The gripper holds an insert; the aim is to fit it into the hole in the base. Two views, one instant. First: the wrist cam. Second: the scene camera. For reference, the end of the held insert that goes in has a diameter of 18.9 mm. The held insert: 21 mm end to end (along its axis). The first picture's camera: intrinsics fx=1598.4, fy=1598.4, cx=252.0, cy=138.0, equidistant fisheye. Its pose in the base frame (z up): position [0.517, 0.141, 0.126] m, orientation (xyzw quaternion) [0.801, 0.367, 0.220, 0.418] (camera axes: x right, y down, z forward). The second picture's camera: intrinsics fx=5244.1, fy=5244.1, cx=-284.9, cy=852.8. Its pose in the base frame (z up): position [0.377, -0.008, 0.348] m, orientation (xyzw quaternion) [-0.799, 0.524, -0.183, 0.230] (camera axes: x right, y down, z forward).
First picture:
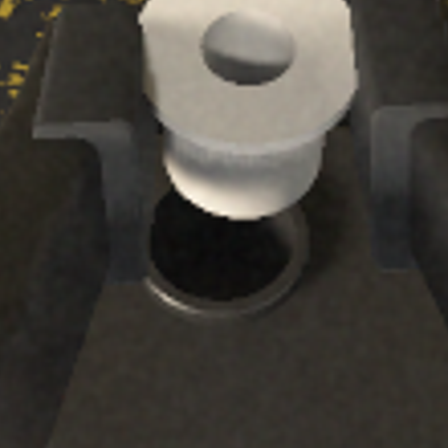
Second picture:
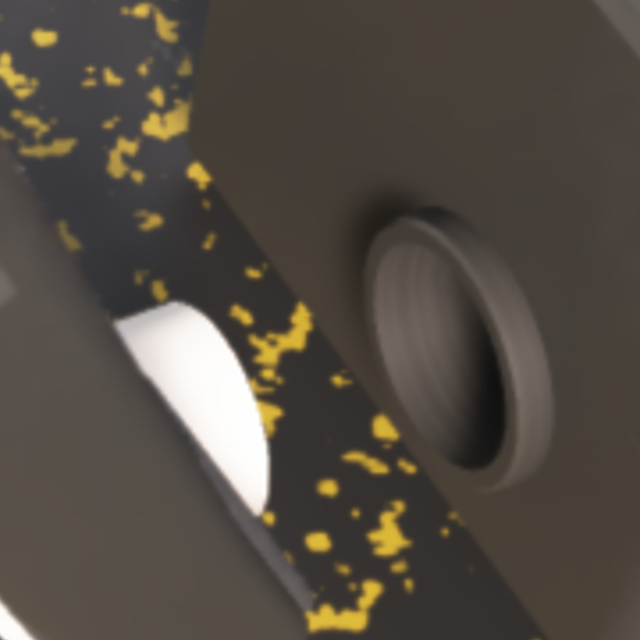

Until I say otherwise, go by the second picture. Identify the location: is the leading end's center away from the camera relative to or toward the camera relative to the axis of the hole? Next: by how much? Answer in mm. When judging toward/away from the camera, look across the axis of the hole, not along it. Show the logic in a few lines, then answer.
The second picture: leading end at (207, 415), hole at (439, 357)
The first picture: leading end at (242, 150), hole at (220, 235)
Let g be the gap along the axis, d the offset away from the second picture's camera, and s the offset downward in the second picture
s ≈ -2.4 mm
In the second picture it looks 18.8 mm out along the axis: 0.9 g + 0.45 d = 18.8
In the first picture it looks 2.7 mm across the axis (right is positive): 0.51 d - 0.86 s = 2.7
Solving: g = 20.3 mm, d = 1.2 mm
Final answer: 1.2 mm away
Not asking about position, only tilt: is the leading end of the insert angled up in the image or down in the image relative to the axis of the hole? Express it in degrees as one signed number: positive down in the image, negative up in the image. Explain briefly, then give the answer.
Leading end at (207, 415)
10 mm back along its center line: (98, 454)
If it were straight, that would be at (99, 456)
The difference has a component of 2.5 px up in the image
At about 12.58 px/mm, that's 2.5 / 12.58 = 0.2 mm
Its back end leans asin(0.2 / 10) = 1° that way, so its leading end points down in the image
Final answer: 1
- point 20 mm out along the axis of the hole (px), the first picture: (219, 151)
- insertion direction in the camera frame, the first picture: [-0.01, 0.56, 0.83]
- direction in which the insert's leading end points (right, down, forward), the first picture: [-0.03, 0.56, 0.83]
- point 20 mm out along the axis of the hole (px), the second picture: (227, 439)
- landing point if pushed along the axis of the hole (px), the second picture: (421, 332)
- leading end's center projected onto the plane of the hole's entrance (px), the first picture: (241, 235)
